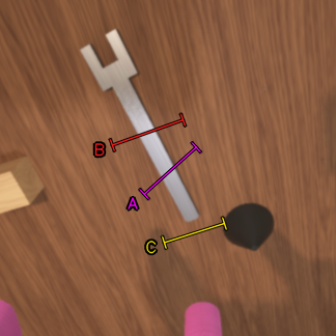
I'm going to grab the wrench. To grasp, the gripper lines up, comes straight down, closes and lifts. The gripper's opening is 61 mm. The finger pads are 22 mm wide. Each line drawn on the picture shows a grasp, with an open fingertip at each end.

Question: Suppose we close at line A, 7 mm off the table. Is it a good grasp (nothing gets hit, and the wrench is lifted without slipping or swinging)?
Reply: No
